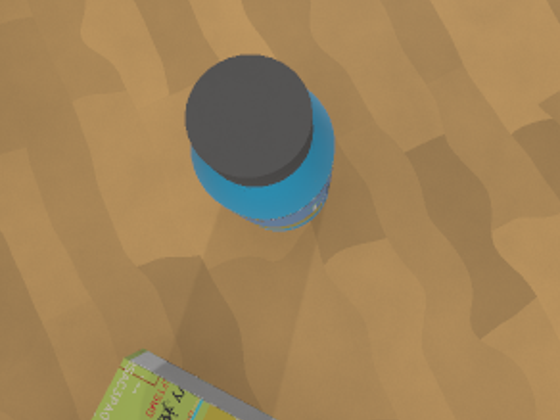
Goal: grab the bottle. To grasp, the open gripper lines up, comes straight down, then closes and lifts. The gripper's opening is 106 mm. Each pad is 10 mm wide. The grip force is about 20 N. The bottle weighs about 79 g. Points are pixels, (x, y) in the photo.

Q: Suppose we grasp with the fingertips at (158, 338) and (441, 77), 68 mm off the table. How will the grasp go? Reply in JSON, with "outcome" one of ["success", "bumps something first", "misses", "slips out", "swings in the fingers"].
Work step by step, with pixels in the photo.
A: Way in: clear.
The fingers overlap it by 17 mm from their tips.
They meet a corner or a slope.
That's too steep for friction to hold.
Answer: {"outcome": "slips out"}
